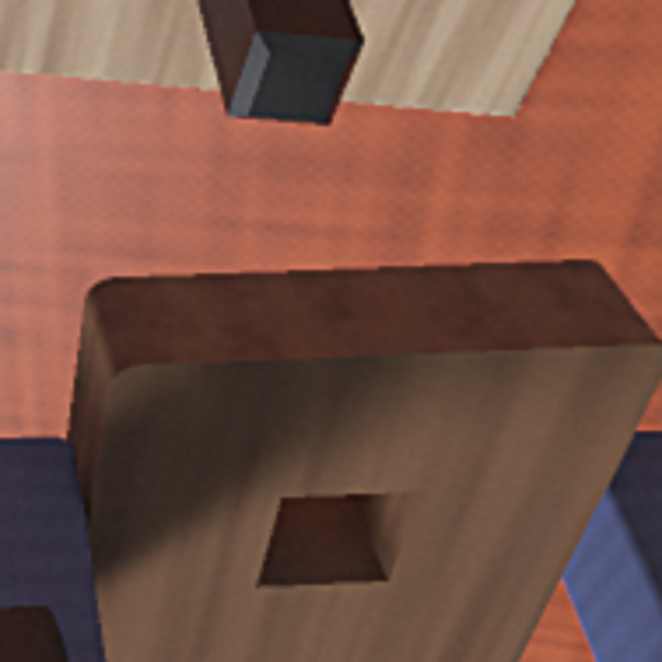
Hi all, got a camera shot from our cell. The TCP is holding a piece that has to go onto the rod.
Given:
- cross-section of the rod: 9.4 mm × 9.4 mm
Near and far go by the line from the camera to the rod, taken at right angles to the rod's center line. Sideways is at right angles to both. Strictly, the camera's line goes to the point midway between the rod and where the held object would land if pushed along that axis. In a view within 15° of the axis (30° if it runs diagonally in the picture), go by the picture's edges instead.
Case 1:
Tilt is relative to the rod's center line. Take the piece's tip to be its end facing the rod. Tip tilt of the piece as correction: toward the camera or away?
As correction, the tip should be tilted 2.9° toward the camera.

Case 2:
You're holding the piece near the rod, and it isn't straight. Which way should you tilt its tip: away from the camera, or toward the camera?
toward

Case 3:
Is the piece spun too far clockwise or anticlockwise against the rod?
anticlockwise

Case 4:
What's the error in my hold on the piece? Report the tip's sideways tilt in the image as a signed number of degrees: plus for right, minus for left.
-7.2°

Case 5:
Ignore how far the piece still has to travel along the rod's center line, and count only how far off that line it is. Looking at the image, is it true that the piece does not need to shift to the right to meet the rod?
No

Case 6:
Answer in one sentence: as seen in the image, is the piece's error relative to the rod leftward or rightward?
Its error is leftward.

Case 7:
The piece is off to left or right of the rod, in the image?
Left

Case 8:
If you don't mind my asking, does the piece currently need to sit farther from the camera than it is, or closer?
closer
